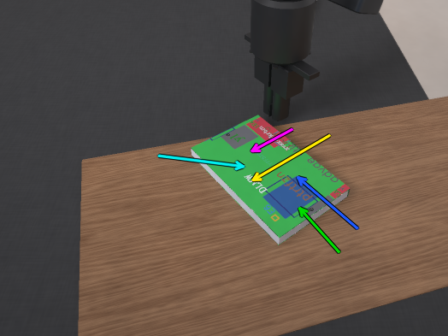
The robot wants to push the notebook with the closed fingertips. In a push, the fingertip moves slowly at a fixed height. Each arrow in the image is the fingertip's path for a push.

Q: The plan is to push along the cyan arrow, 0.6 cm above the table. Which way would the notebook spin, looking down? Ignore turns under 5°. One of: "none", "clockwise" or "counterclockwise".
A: clockwise
